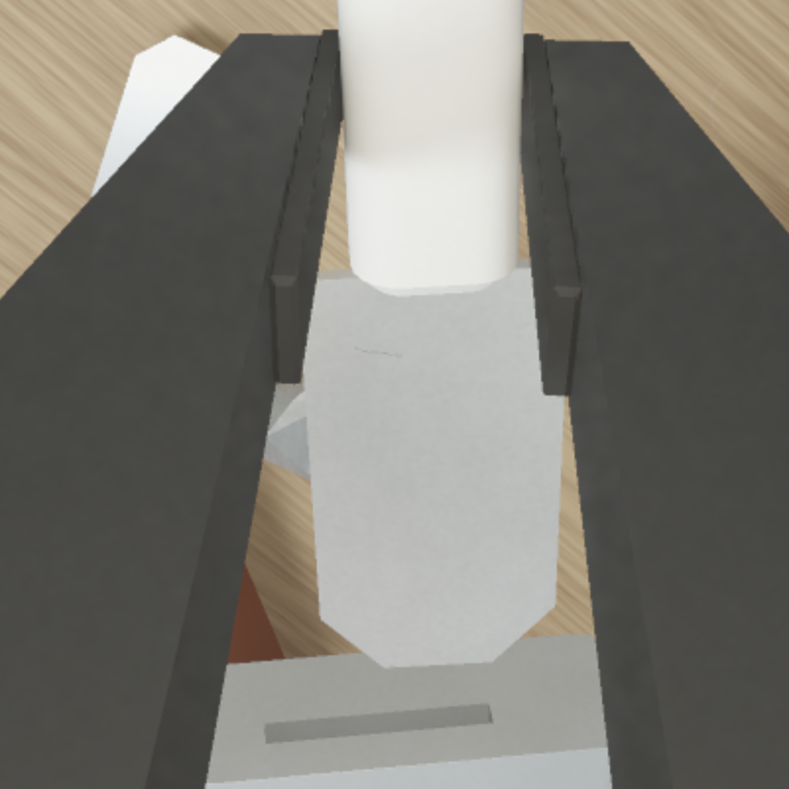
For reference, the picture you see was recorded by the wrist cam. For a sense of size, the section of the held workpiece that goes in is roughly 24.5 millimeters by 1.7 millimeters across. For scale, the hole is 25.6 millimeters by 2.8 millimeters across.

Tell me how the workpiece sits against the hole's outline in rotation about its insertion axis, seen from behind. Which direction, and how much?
Clockwise, 3 degrees
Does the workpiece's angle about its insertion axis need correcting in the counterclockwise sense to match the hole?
Yes.
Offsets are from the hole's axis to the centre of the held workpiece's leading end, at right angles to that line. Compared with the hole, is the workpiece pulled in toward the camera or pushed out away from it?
Pulled in
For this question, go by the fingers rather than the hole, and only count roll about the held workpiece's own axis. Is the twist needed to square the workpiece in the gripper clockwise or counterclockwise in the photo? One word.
clockwise
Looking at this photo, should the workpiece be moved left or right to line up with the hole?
It should be moved left.
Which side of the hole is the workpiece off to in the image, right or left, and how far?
Right, 6.7 mm
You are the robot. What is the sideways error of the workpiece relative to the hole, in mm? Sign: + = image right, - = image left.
+6.7 mm
